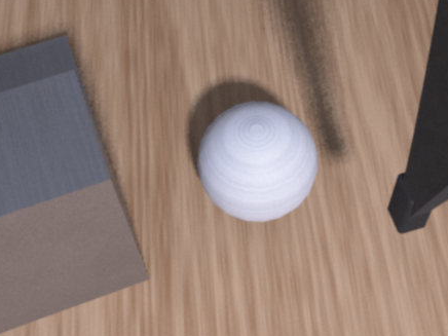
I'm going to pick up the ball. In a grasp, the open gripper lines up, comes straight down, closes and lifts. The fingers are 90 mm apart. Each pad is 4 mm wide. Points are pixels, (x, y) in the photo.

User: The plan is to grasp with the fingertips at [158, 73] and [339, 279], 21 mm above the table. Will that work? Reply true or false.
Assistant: true
